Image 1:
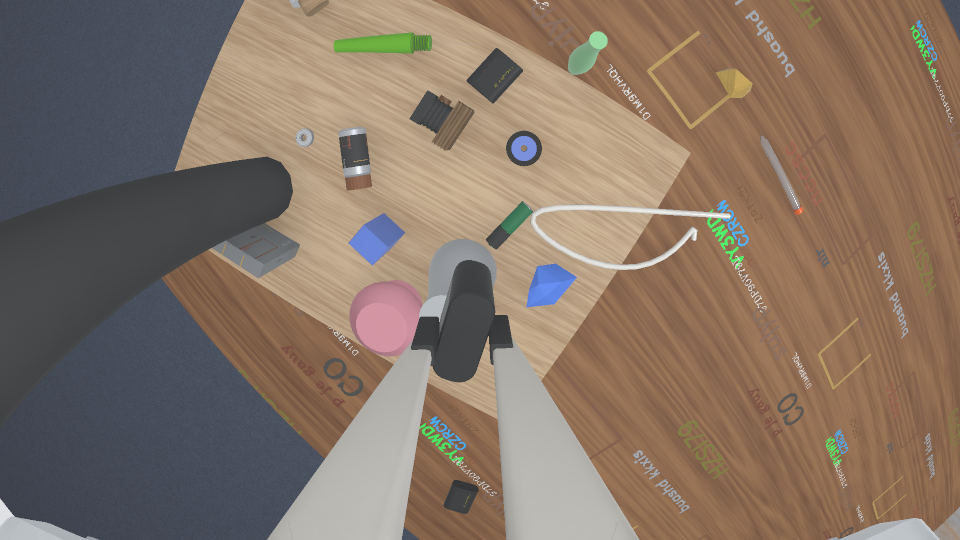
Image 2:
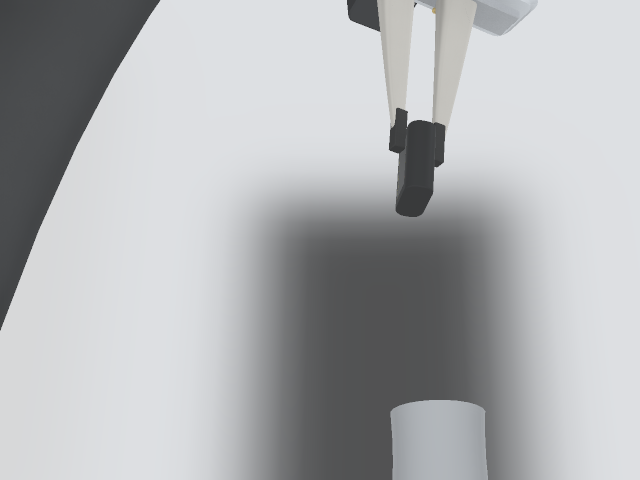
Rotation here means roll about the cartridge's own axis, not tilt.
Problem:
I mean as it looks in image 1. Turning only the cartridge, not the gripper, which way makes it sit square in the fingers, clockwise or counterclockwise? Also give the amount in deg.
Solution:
counterclockwise, 18°
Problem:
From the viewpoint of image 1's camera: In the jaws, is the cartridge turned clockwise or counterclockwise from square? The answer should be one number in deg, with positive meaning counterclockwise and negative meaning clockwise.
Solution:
-18
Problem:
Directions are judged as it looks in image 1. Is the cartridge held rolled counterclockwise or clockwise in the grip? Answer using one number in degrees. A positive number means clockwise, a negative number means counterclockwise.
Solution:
18
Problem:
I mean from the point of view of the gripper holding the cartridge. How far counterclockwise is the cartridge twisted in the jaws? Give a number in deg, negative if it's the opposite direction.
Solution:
-18
